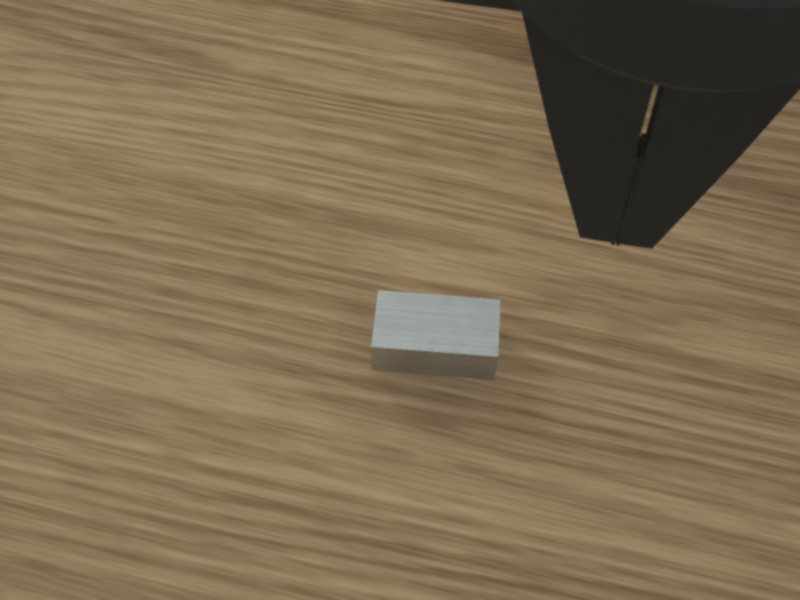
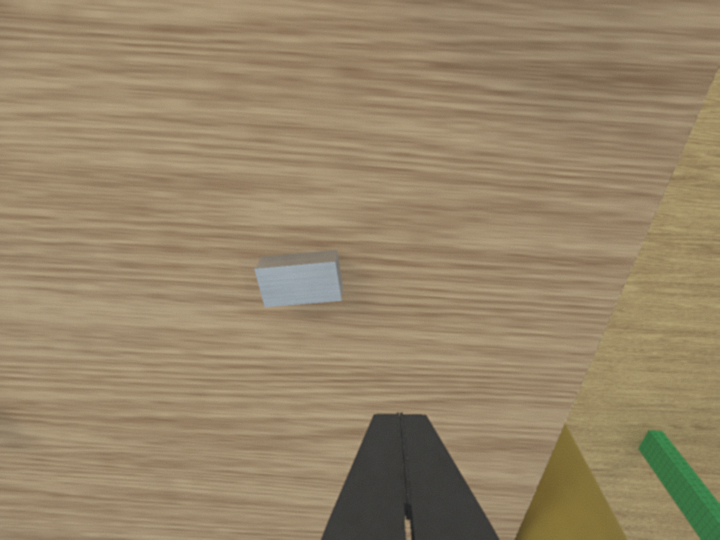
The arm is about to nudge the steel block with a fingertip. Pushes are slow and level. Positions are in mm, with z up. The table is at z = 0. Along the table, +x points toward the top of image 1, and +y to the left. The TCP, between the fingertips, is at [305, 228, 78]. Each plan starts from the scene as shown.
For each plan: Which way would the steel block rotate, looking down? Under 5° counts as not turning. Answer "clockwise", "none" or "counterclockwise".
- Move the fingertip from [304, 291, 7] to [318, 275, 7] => clockwise
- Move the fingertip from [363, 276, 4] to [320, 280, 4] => counterclockwise
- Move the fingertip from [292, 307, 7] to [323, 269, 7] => clockwise
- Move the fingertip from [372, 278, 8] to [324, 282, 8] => counterclockwise
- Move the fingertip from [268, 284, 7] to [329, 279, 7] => clockwise
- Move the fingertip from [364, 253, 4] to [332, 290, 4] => counterclockwise
